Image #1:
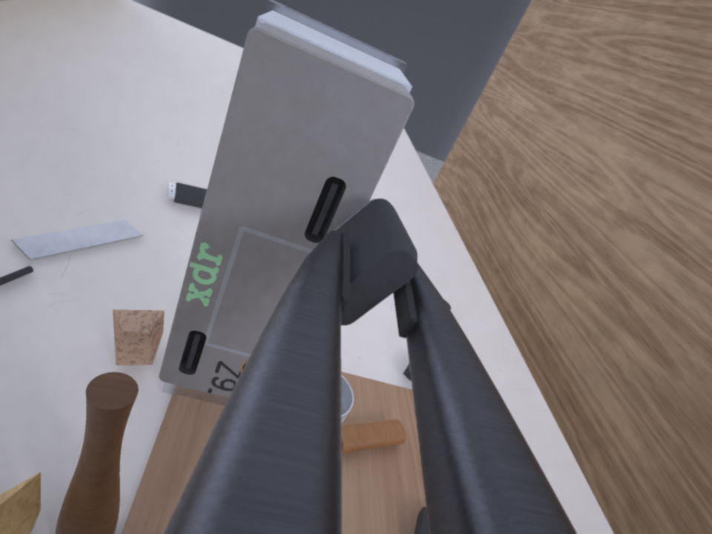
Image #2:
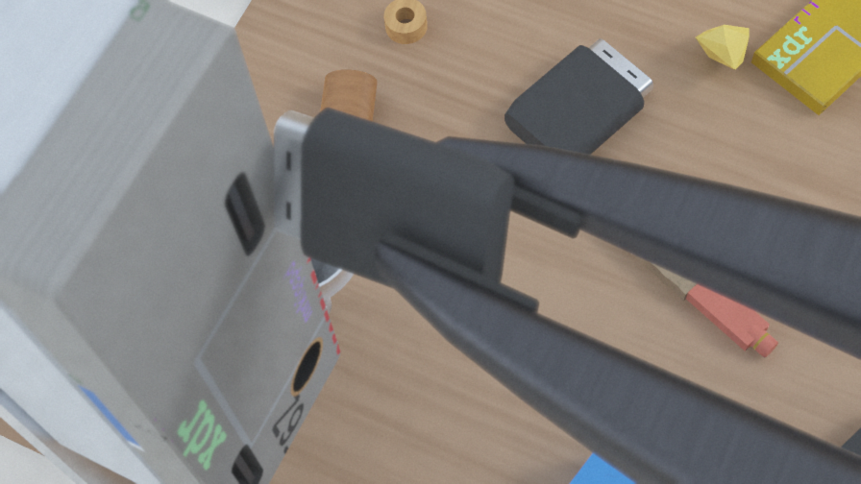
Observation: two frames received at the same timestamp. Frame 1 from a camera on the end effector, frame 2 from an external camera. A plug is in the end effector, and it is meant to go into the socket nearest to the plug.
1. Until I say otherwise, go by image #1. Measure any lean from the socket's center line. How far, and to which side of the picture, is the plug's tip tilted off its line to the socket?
4° to the left
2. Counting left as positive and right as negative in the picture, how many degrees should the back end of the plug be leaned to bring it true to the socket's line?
4°
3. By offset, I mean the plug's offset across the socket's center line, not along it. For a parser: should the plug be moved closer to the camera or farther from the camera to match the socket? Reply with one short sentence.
It should be moved closer to the camera.
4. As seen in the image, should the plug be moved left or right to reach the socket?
Left
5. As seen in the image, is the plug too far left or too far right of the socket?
Too far right
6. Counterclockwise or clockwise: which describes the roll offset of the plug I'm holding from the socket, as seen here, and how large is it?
Clockwise, 28°.
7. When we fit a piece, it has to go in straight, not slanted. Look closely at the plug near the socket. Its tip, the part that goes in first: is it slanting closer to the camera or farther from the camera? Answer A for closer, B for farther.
B
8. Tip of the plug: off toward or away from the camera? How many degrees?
Away, 5°
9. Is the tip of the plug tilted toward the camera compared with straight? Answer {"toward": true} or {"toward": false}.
{"toward": false}
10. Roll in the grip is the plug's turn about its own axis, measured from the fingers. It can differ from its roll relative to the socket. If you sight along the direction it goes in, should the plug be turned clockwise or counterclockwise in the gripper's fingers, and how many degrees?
Counterclockwise, 28 degrees
